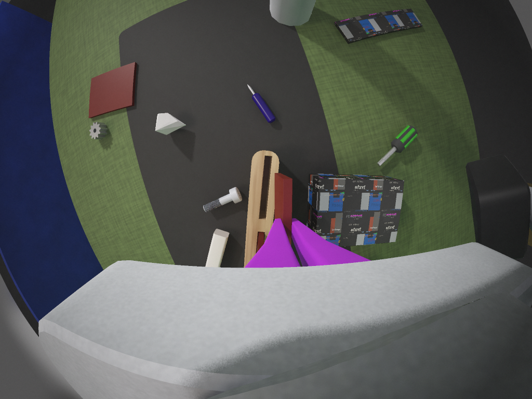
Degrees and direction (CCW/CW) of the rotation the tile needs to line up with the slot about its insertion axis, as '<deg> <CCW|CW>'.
6 CW
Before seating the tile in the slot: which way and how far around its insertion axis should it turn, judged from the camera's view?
clockwise 6°
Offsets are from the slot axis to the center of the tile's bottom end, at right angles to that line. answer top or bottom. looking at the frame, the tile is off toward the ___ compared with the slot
bottom
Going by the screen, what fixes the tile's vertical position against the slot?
Bring it higher
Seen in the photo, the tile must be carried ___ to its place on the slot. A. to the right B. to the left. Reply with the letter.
B
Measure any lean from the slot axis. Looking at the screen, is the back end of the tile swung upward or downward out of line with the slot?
upward
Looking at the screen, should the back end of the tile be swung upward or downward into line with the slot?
downward
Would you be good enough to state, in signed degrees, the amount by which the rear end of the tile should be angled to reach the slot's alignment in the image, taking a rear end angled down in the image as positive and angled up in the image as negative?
+3°
